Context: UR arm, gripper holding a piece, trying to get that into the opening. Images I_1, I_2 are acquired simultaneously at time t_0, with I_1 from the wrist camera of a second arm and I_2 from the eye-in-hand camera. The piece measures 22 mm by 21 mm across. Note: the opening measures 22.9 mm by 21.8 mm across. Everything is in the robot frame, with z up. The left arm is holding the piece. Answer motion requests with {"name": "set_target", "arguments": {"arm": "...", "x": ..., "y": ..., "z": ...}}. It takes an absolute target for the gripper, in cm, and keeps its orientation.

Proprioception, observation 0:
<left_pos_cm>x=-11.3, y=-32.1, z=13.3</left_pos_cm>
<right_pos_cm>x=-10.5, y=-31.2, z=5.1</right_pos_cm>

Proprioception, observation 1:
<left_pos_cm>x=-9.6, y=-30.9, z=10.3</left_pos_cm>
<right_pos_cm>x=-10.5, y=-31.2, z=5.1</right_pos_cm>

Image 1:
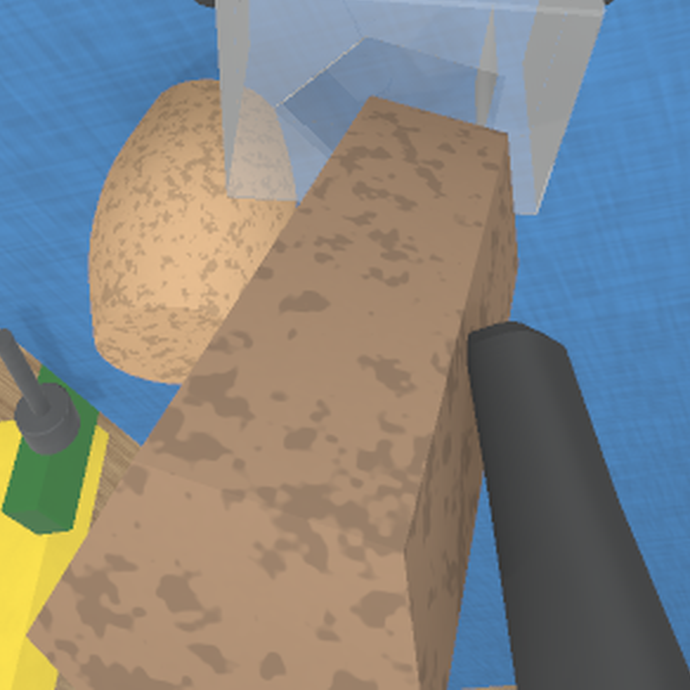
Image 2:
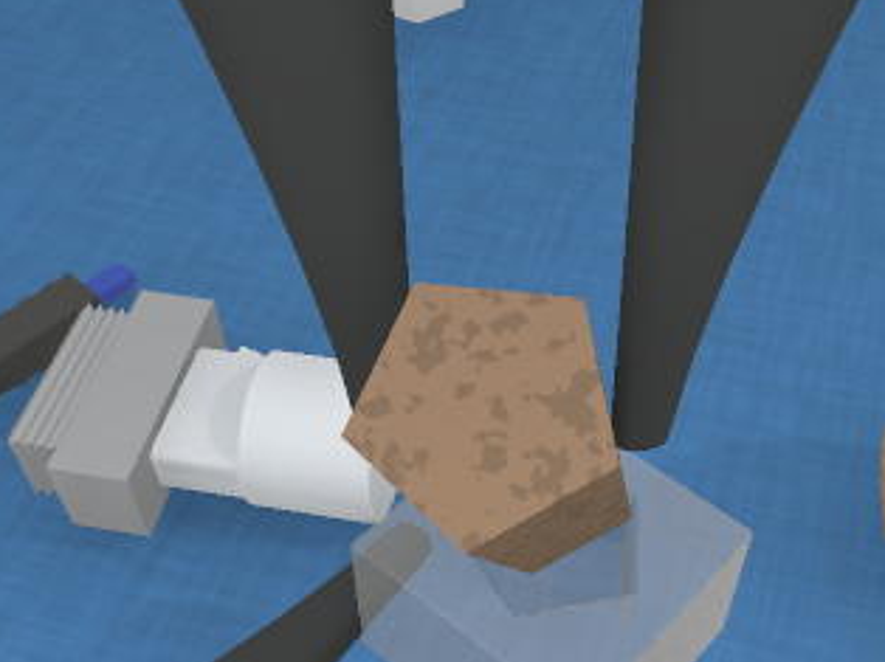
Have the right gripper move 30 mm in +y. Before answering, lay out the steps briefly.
Now at x=-10.5, y=-31.2, z=5.1
Move by x=0.0, y=3.0, z=0.0
x: -10.5 + 0.0 = -10.5
y: -31.2 + 3.0 = -28.2
z: 5.1 + 0.0 = 5.1
=> {"name": "set_target", "arguments": {"arm": "right", "x": -10.5, "y": -28.2, "z": 5.1}}
